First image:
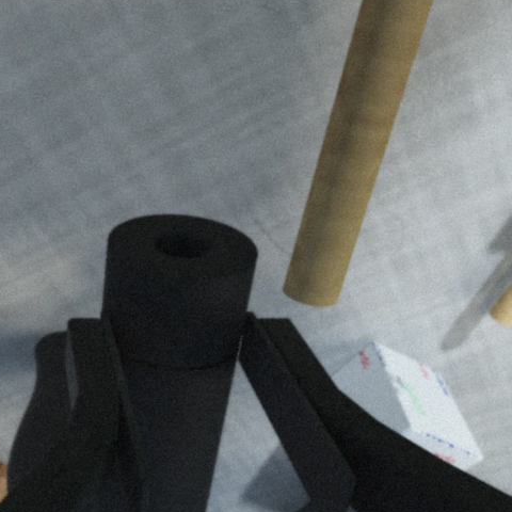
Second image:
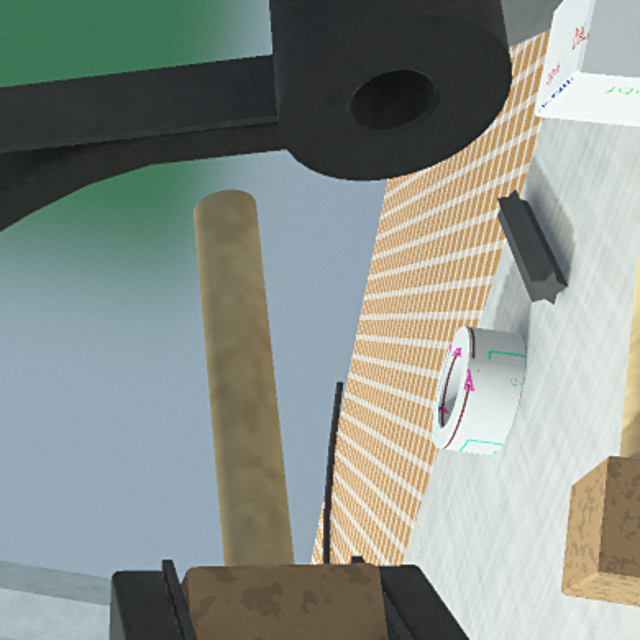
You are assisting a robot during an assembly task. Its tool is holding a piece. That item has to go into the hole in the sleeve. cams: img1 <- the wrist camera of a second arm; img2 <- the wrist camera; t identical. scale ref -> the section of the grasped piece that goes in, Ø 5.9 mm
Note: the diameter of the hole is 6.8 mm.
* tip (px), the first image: x=309, y=294
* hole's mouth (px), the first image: x=181, y=244
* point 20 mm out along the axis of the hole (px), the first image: x=204, y=85
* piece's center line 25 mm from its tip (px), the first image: x=377, y=65
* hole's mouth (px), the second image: x=392, y=105
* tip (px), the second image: x=224, y=209
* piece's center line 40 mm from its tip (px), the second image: x=263, y=608
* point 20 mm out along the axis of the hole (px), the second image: x=416, y=303
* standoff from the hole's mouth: 0.3 mm
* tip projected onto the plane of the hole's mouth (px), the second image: x=224, y=206
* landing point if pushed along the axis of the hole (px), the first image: x=309, y=296

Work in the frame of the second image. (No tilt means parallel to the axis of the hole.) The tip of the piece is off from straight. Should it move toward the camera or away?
away

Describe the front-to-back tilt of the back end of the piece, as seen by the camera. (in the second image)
Leaning away from the camera

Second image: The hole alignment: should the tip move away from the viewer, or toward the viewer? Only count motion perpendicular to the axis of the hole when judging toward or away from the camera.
toward

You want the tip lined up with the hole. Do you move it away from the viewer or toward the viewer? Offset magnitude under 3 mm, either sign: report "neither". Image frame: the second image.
toward

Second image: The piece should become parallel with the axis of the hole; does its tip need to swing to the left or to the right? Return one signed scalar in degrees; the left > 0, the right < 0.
-2
